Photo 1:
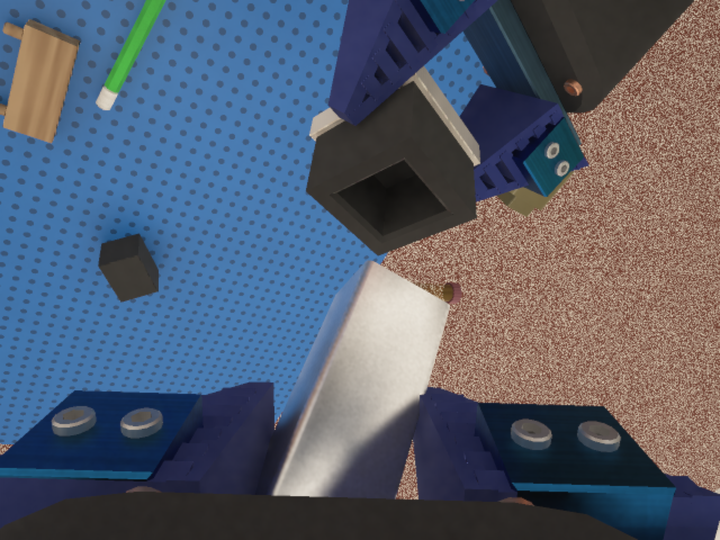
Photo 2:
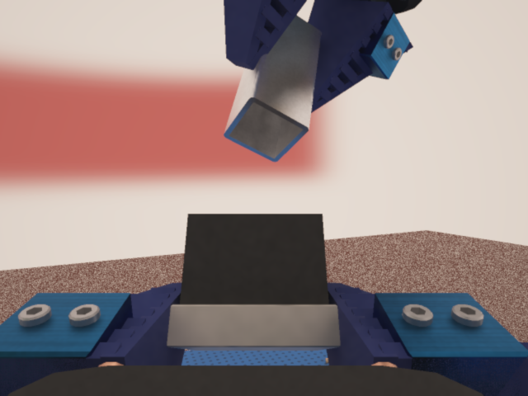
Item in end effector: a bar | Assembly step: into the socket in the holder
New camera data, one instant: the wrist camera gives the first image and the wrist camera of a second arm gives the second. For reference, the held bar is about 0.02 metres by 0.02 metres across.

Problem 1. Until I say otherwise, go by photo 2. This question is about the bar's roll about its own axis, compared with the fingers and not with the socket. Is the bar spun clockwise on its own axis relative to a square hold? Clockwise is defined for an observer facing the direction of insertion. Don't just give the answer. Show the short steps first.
Across its tip, its midline runs from [235, 117] to [292, 147]
Square in the fingers, that would run from [243, 110] to [283, 152]
So it's rolled about 23° clockwise
=> Yes
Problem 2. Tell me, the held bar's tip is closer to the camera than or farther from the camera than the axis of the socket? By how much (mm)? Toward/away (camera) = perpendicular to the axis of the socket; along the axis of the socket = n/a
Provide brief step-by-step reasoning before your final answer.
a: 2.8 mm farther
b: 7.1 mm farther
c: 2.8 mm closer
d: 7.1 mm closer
Photo 2: tip at [264, 132], socket at [256, 234]
Photo 1: tip at [389, 301], socket at [392, 204]
Let g be the gap along the axis, d the offset away from photo 2's camera, and s the offset to the right in photo 2
s ≈ 2.3 mm
In photo 2 it looks 30.8 mm out along the axis: 0.95 g - 0.31 d = 30.8
In photo 1 it looks 0.8 mm across the axis (right is positive): -0.79 d - 0.61 s = 0.8
Solving: g = 31.5 mm, d = -2.8 mm
=> c
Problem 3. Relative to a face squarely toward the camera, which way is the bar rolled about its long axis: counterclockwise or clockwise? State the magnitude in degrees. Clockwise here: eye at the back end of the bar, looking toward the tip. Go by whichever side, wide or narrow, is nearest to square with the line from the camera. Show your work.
Across its tip, its midline runs from [235, 117] to [292, 147]
Square to the camera, that would run from [232, 125] to [296, 140]
So it's rolled about 21° counterclockwise
=> 21° counterclockwise
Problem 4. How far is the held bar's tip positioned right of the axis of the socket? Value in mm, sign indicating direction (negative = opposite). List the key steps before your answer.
Tip at [264, 132], socket at [256, 234]
Gap along the axis ≈ 31.5 mm
Pushed straight in, it lands at [264, 231]
Its miss has a component of 8.3 px right
Scale that way ≈ 3.67 px/mm
Offset = 8.3 / 3.67 = 2.3 mm
=> 2.3
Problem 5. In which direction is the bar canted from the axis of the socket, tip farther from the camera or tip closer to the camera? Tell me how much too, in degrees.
11° closer
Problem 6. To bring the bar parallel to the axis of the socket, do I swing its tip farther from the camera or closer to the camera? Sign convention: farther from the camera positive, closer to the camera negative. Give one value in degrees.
11
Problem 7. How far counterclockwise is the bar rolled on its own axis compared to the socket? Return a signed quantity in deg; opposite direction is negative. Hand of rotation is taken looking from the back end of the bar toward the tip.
29
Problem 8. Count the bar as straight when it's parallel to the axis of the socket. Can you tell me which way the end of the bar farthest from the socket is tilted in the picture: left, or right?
Right
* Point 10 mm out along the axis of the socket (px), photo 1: [390, 234]
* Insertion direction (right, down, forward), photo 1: [0.09, -0.81, 0.58]
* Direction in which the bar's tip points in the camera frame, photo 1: [0.33, -0.76, 0.56]
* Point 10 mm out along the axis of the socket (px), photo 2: [256, 201]
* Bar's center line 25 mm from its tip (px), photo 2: [276, 80]
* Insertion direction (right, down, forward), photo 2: [0.00, 0.92, -0.40]
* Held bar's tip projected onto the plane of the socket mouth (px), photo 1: [395, 195]
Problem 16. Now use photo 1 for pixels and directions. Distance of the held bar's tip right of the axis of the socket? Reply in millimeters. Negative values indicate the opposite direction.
0.8
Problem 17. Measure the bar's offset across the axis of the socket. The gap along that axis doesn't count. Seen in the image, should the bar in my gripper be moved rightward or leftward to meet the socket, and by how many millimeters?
Leftward, 0.8 mm
